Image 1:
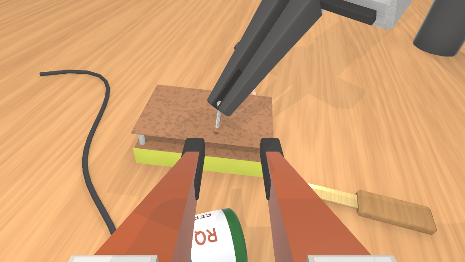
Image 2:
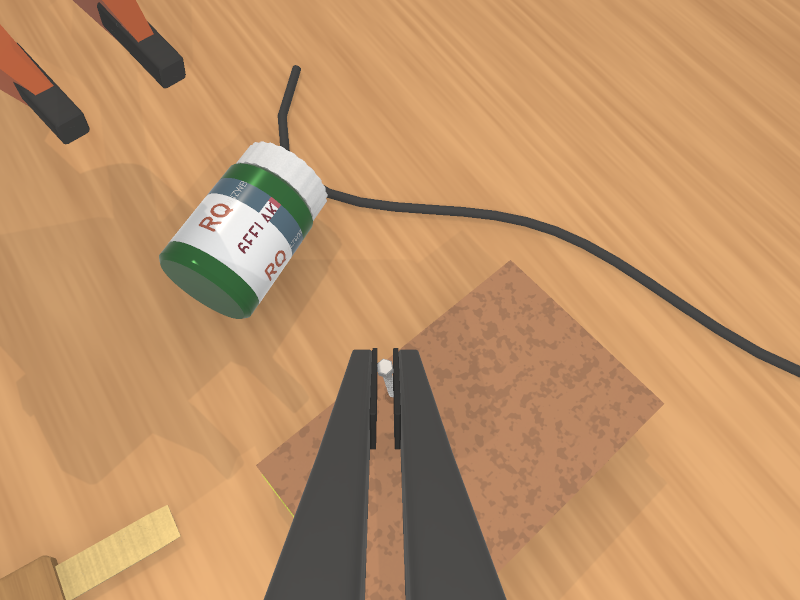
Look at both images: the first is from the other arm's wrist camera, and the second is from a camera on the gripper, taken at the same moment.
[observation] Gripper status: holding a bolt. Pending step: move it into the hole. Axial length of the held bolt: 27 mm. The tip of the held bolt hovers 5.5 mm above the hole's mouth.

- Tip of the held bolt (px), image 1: (217, 127)
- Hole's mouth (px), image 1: (216, 132)
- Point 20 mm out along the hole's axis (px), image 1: (217, 113)
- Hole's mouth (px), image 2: (392, 396)
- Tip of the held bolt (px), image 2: (392, 393)
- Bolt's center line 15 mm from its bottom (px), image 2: (388, 379)
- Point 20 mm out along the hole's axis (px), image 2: (393, 378)
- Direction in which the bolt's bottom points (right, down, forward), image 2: [0.08, 0.43, 0.90]
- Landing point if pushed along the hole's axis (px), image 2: (392, 398)
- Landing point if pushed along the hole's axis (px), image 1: (216, 132)
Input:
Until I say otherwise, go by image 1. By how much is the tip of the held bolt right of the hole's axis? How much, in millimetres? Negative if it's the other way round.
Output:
0.4
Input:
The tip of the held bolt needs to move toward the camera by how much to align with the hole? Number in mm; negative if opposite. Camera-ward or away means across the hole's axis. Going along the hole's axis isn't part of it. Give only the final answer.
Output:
0.4
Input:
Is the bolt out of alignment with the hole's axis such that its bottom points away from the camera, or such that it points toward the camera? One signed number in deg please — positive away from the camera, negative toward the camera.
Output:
4
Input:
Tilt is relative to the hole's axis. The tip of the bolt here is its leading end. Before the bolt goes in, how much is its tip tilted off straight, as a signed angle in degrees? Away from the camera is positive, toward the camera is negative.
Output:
+4°
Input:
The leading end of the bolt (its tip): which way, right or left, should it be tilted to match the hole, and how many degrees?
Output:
Right, 4°
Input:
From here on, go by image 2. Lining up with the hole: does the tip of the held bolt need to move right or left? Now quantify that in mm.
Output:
0.1 mm left
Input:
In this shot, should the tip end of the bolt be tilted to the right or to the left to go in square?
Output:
It should be tilted to the left.
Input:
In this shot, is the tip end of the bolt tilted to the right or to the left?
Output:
It's tilted to the right.
